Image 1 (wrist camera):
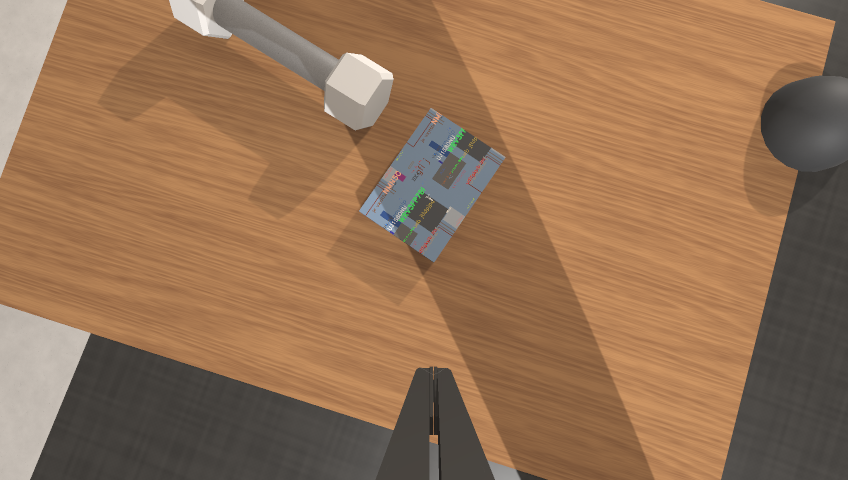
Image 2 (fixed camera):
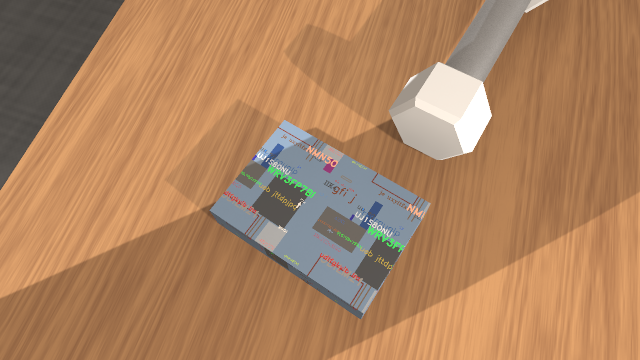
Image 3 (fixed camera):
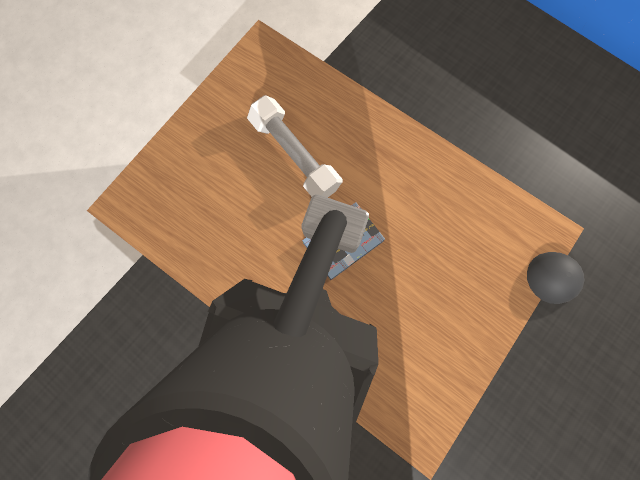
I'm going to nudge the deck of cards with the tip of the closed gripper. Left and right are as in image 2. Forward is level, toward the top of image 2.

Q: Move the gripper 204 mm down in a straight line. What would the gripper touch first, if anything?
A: The table
